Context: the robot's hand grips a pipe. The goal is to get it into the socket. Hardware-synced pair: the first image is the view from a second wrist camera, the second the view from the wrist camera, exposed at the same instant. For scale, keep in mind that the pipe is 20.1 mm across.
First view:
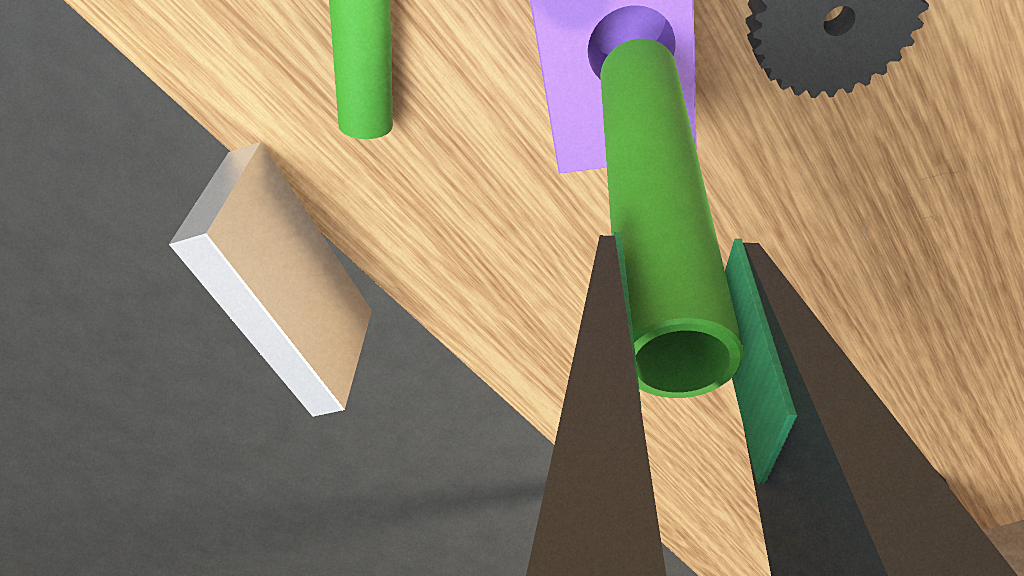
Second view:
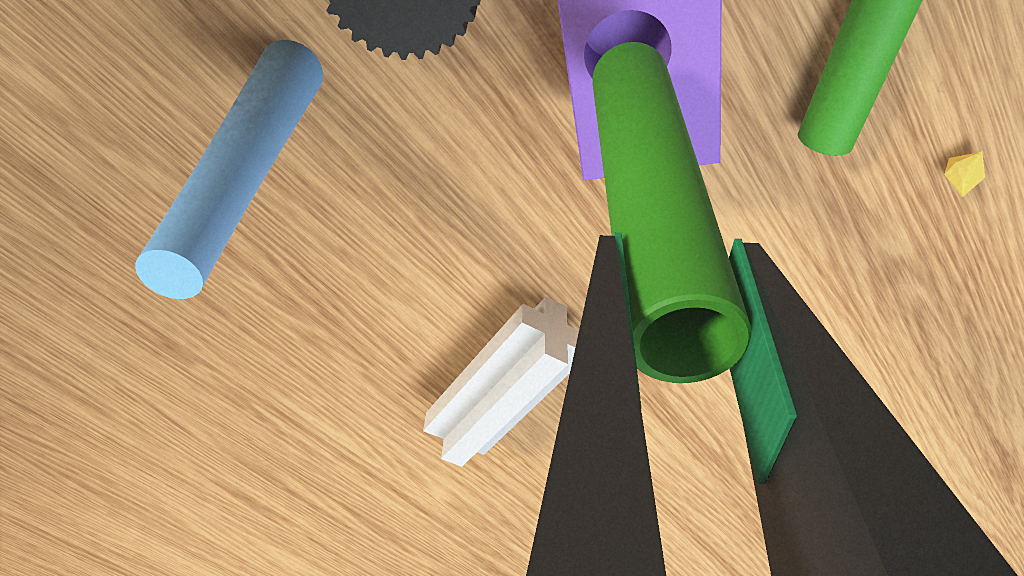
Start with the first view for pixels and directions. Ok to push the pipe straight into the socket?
Yes. It's lined up and straight, so slide it straight in.
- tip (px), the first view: [638, 74]
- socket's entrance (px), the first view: [631, 49]
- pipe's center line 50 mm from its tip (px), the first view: [654, 183]
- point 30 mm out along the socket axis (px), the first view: [640, 98]
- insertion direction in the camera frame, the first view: [0.04, -0.66, 0.75]
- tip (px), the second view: [629, 78]
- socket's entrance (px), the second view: [627, 53]
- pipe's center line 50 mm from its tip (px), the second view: [651, 176]
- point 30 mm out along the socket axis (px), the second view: [636, 104]
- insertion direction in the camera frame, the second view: [0.04, -0.67, 0.74]
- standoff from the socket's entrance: 16.1 mm
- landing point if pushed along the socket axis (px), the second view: [625, 52]
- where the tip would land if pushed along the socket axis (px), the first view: [633, 49]
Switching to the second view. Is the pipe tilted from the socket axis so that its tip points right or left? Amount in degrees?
left, 1.2°
